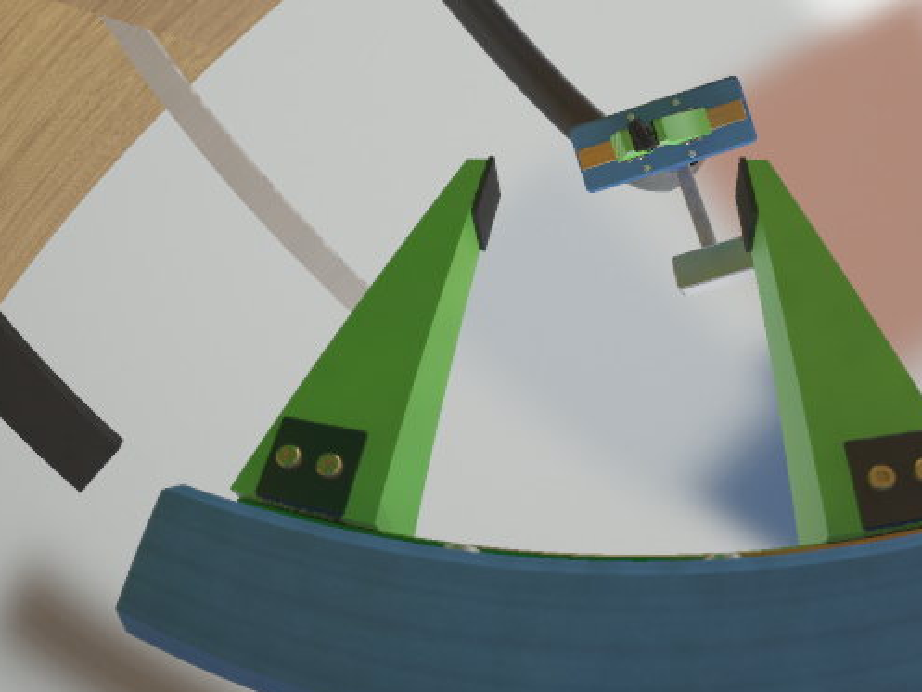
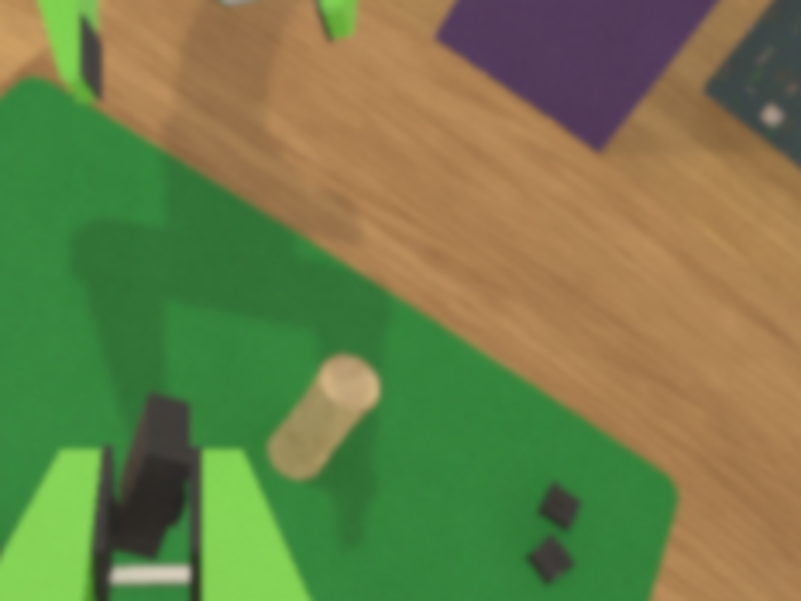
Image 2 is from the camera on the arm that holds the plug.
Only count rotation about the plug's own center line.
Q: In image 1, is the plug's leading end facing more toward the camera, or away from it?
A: Toward
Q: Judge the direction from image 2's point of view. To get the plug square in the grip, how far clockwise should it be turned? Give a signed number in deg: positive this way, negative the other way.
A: -18
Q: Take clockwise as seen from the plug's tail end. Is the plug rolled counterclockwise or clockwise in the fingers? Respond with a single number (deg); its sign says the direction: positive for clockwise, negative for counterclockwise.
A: 18
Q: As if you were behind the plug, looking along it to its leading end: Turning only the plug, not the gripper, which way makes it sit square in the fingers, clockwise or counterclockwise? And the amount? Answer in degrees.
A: 18° counterclockwise
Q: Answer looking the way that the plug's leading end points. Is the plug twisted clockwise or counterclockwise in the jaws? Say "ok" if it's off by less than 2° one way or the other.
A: Clockwise
